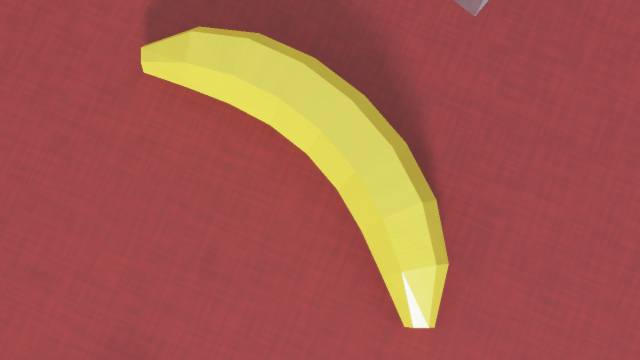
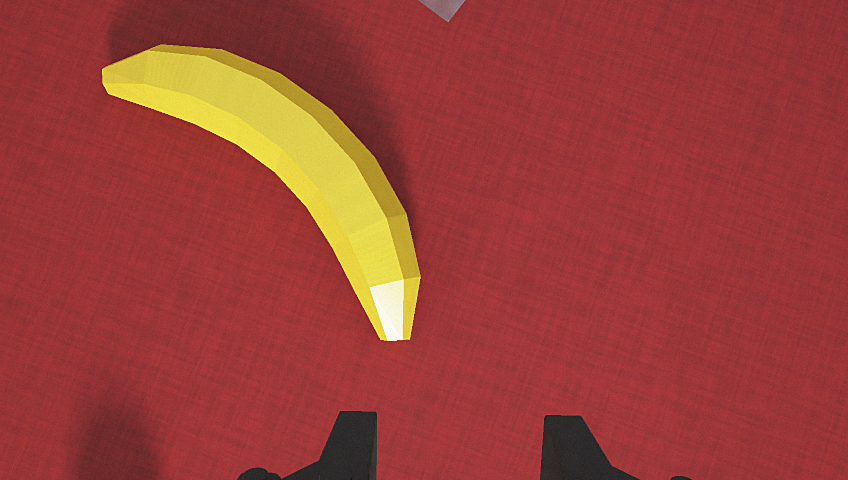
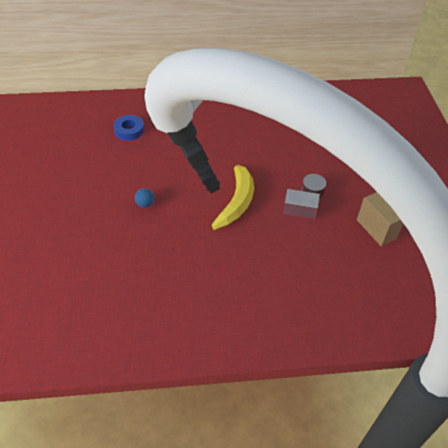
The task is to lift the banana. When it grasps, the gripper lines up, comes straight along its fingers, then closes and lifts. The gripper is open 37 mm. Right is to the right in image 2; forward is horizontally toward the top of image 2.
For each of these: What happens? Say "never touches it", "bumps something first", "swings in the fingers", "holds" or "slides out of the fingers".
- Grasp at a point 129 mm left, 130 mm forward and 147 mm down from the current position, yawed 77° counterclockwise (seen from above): holds
